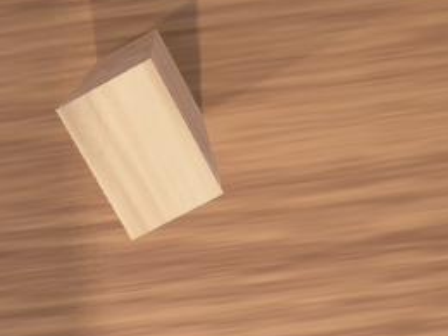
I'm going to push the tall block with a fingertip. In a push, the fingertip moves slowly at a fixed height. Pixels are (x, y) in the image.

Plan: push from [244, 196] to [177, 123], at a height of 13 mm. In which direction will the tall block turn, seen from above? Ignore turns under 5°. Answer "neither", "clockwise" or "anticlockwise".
neither
